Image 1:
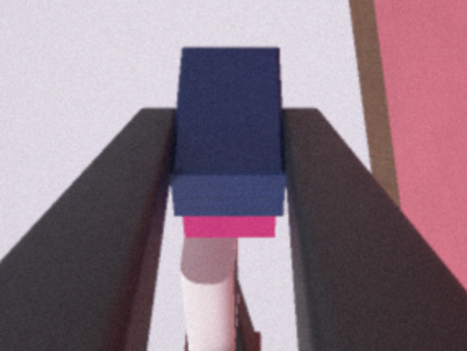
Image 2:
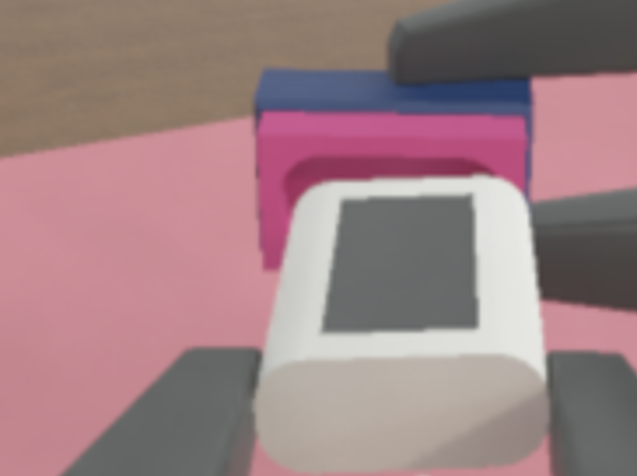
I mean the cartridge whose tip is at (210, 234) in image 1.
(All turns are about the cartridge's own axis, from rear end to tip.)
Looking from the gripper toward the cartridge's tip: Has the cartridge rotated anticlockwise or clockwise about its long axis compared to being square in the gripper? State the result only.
Anticlockwise

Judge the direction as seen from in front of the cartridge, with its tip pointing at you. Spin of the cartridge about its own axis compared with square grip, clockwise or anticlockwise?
Clockwise

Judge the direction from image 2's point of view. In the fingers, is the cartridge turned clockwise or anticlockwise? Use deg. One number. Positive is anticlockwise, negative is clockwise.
3

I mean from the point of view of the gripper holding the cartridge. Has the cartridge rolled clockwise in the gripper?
No
